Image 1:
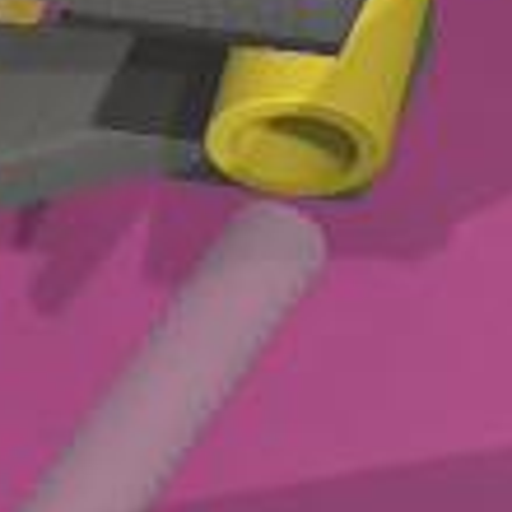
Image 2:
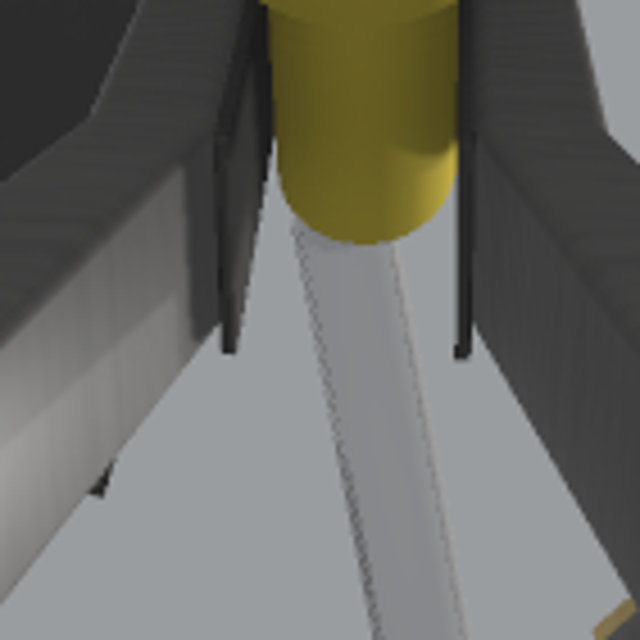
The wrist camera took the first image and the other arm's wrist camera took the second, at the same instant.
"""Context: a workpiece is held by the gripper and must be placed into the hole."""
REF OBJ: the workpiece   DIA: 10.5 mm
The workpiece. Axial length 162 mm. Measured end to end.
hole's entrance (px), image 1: (292, 150)
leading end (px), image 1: (279, 235)
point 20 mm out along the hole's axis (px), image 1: (245, 319)
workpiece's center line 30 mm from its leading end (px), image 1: (122, 449)
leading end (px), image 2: (342, 217)
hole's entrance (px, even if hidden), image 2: (367, 164)
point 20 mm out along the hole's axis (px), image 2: (369, 292)
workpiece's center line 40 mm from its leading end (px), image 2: (404, 545)
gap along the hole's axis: 8.5 mm
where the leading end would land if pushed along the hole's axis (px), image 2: (340, 161)
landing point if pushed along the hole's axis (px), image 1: (298, 165)
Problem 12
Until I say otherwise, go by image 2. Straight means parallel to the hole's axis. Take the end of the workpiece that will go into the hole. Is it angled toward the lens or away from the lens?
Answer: Away from the lens
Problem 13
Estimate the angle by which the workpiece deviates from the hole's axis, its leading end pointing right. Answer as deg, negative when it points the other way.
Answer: -8
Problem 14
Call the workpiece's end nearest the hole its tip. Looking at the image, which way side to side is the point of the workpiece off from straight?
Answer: Left
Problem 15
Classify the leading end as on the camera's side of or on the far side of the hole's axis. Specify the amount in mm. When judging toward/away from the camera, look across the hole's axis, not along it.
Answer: far side, 0.6 mm
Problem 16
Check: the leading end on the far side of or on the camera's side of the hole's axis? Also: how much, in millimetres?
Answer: far side, 0.6 mm
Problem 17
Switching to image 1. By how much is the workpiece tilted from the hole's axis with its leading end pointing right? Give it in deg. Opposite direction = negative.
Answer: +18
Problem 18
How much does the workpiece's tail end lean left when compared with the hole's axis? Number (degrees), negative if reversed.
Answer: +18
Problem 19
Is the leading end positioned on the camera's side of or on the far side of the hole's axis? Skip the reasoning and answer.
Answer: far side
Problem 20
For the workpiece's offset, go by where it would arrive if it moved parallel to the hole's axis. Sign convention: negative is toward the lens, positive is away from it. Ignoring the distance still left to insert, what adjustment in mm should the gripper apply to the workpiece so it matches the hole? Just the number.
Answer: -2.6
